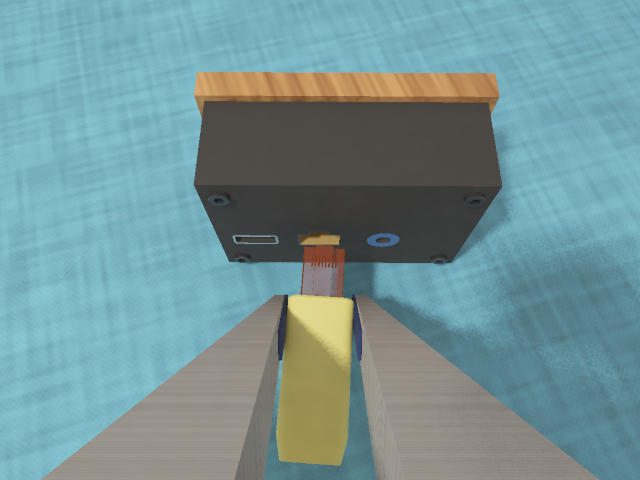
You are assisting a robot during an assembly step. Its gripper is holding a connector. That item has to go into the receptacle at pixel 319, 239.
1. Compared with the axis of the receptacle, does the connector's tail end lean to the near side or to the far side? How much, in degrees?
4 deg to the far side

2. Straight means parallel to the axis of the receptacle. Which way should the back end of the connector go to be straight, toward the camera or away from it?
Toward the camera, by 4°.

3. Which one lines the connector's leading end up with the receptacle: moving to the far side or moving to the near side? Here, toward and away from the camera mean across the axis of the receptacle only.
Far side

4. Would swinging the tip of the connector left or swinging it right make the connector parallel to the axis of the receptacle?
Left

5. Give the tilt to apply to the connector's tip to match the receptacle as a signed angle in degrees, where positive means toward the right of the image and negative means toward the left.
-4°

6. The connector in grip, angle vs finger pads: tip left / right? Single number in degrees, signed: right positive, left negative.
4
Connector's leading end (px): (324, 250)
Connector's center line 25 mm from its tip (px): (318, 337)
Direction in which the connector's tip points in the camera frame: [0.07, -0.94, 0.34]
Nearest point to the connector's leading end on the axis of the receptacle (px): (319, 261)
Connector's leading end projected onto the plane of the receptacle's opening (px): (324, 228)
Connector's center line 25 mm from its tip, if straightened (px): (324, 336)
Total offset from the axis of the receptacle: 9 mm
